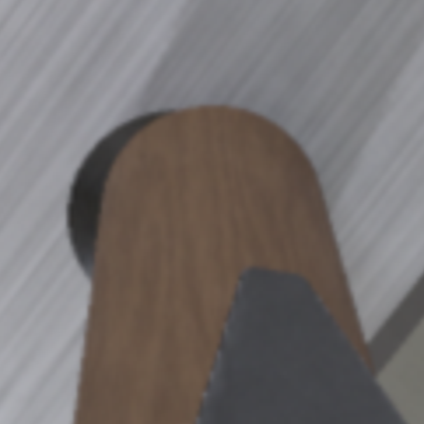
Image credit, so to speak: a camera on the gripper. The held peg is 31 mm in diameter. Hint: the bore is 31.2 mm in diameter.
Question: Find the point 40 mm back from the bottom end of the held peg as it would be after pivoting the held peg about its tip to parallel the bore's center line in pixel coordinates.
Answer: [219, 301]
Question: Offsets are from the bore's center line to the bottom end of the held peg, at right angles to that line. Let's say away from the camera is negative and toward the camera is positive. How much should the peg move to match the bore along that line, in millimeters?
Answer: -1 mm
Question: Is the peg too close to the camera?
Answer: Yes.
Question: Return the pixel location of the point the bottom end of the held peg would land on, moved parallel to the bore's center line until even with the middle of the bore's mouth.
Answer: [212, 208]
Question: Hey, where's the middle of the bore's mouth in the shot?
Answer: [177, 217]
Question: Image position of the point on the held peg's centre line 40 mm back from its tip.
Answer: [219, 301]
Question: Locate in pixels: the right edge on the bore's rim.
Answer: [287, 212]
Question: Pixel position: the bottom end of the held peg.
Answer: [212, 208]
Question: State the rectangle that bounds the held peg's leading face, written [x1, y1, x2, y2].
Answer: [116, 115, 308, 299]
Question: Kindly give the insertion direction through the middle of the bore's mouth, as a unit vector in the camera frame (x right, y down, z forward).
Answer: [0.00, -0.23, 0.97]
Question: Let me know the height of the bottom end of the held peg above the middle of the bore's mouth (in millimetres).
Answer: 0 mm
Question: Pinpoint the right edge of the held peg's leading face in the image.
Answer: [308, 204]
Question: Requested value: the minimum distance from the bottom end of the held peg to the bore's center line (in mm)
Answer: 5 mm
